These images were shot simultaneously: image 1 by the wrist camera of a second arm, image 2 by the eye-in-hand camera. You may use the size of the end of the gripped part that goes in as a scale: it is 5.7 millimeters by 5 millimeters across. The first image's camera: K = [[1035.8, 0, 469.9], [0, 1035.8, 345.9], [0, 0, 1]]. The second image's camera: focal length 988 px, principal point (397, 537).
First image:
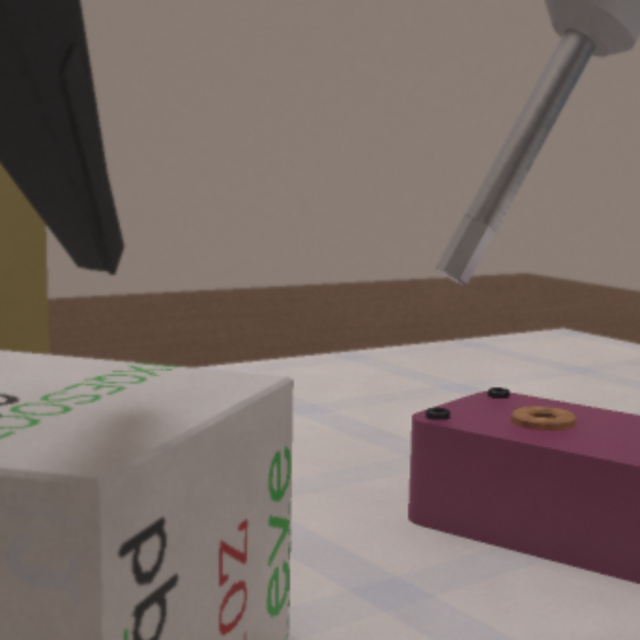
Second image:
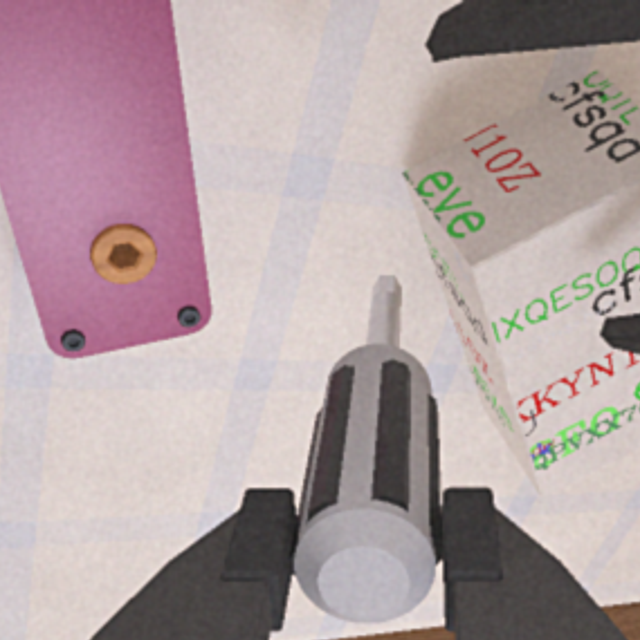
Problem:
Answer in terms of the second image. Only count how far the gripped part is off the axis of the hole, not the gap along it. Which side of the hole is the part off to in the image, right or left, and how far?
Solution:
Right, 44.0 mm

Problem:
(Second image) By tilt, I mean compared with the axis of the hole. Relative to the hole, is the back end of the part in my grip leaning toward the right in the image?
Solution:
No

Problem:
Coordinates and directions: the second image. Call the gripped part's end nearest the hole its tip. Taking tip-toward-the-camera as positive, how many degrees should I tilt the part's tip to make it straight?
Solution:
23.5 degrees
